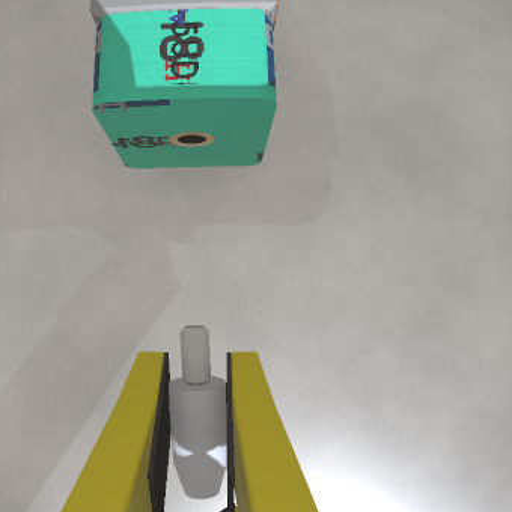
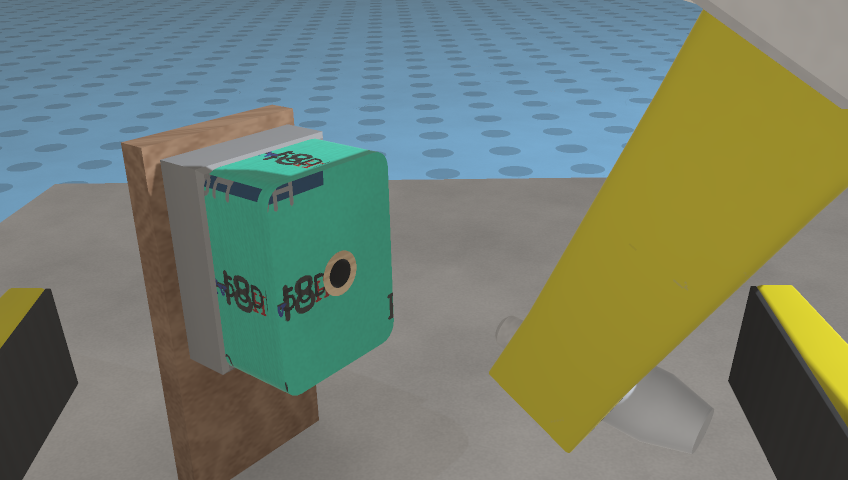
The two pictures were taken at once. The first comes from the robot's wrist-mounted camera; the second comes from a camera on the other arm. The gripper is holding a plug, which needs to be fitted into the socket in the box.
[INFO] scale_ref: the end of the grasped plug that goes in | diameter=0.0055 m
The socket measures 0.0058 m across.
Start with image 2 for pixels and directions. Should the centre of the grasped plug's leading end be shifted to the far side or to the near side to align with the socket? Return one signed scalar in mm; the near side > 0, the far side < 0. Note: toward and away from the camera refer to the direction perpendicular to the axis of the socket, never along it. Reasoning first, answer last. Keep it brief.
Image 2: leading end at (501, 328), socket at (340, 273)
Image 1: leading end at (194, 326), socket at (191, 139)
Let g be the gap along the axis, d the offset away from image 2's camera, and s the offset downward in image 2
s ≈ 0.0 mm
In image 2 it looks 27.8 mm out along the axis: 0.76 g + 0.65 d = 27.8
In image 1 it looks 0.0 mm across the axis (right is positive): 0.86 d - 0.51 s = 0.0
Solving: g = 36.6 mm, d = 0.0 mm
Final answer: 0.0

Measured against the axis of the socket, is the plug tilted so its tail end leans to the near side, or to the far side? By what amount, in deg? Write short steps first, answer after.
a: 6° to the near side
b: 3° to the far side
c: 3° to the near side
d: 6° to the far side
If it were straight, the plug would be seen about 62° from end-on
It's seen about 68° from end-on
Its tail end leans 68 - 62 = 6° to the far side, so its leading end points to the near side
Final answer: d

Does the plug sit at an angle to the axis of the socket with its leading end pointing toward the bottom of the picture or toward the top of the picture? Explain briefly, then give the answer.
Leading end at (501, 328)
30 mm back along its center line: (674, 416)
If it were straight, that would be at (679, 389)
The difference has a component of 28.2 px toward the bottom of the picture
At about 7.01 px/mm, that's 28.2 / 7.01 = 4.0 mm
Its tail end leans asin(4.0 / 30) = 8° that way, so its leading end points toward the top of the picture
Final answer: Up
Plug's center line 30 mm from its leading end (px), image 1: (201, 472)
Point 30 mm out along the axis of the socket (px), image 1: (193, 292)
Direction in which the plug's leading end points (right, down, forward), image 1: [-0.04, -0.99, -0.17]
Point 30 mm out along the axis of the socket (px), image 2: (469, 317)
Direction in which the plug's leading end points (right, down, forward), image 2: [-0.79, -0.37, 0.49]
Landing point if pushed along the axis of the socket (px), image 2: (340, 273)
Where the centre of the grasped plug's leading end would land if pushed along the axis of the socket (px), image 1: (191, 139)
